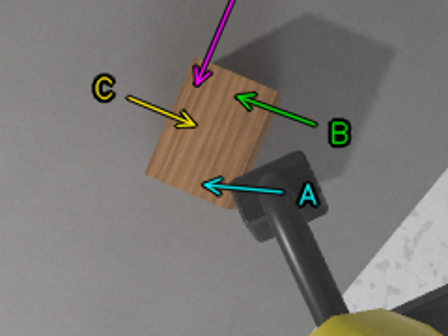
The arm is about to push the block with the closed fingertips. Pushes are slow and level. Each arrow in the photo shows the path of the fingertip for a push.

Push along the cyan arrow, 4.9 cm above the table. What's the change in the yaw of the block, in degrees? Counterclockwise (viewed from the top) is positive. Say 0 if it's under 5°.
-31
